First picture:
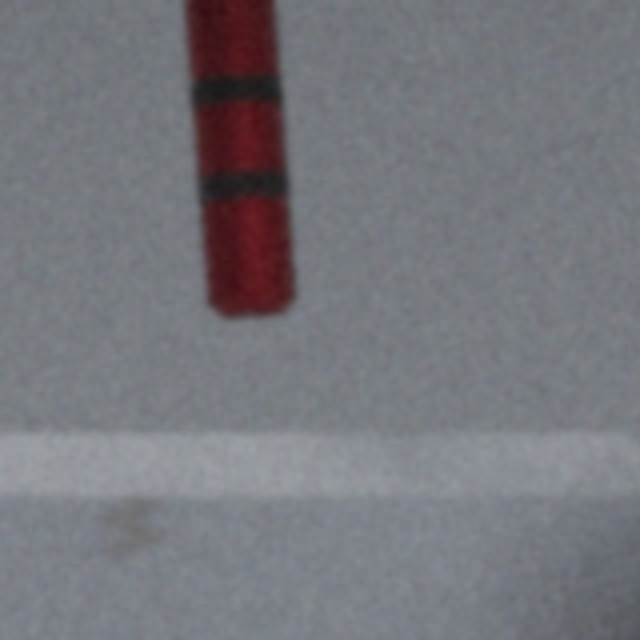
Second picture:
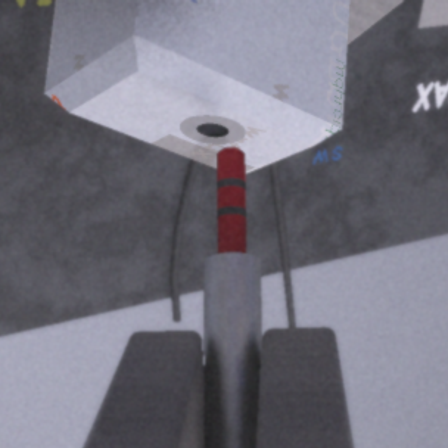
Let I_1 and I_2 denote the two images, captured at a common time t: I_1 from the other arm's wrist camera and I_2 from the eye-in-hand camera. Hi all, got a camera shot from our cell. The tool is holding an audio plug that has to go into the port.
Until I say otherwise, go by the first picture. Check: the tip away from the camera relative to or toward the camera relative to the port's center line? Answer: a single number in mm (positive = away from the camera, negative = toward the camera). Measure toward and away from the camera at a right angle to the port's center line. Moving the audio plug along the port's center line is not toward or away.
-5.3
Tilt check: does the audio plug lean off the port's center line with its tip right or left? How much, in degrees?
4.0 deg right
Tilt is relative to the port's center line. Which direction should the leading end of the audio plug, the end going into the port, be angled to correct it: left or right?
left
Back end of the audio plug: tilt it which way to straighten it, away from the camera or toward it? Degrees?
Away from the camera, 3.2°
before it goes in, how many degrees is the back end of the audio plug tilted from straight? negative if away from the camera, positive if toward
+3.2°
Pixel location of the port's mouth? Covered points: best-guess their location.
(243, 448)
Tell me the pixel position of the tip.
(253, 316)
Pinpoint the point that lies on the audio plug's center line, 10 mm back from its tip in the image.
(232, 45)
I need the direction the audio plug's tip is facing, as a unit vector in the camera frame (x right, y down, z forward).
[0.07, 0.98, 0.17]
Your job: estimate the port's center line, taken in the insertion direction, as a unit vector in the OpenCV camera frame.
[0.00, 0.99, 0.11]
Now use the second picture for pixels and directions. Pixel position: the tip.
(230, 150)
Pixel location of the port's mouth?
(212, 130)
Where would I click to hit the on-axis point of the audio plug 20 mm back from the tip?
(232, 311)
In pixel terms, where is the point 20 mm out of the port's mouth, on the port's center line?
(199, 283)
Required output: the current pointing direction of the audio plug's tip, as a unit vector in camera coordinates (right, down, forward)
[-0.02, -0.98, 0.20]
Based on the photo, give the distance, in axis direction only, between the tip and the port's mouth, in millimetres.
4.6
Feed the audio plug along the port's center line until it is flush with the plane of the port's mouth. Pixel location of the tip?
(233, 115)
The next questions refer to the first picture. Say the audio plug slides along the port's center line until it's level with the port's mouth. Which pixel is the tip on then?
(254, 436)
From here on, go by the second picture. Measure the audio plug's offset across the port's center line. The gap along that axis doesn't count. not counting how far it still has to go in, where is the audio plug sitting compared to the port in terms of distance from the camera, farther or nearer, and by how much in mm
nearer, 4.7 mm
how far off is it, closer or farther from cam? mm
closer, 4.7 mm
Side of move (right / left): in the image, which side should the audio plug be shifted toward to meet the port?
Left
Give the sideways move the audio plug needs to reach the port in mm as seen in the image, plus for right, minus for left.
-2.4 mm
